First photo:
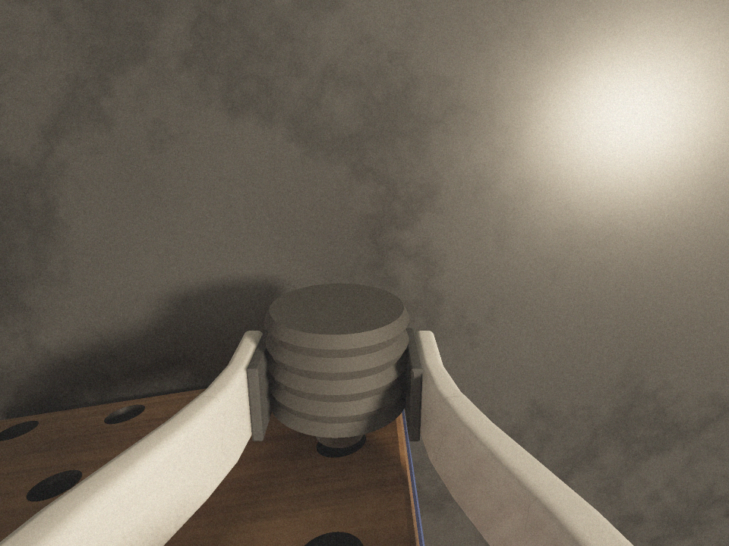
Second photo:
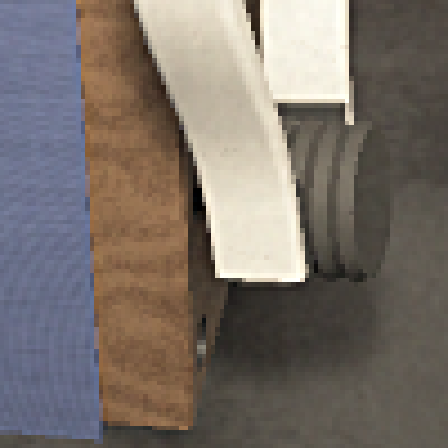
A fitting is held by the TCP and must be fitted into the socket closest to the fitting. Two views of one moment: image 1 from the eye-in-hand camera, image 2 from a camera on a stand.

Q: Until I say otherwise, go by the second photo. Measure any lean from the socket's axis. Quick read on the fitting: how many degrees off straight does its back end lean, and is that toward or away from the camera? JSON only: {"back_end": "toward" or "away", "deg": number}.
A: {"back_end": "toward", "deg": 11}

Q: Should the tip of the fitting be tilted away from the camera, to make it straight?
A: No

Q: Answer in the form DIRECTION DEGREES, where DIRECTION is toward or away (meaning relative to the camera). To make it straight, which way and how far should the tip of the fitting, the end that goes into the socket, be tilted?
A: toward 11
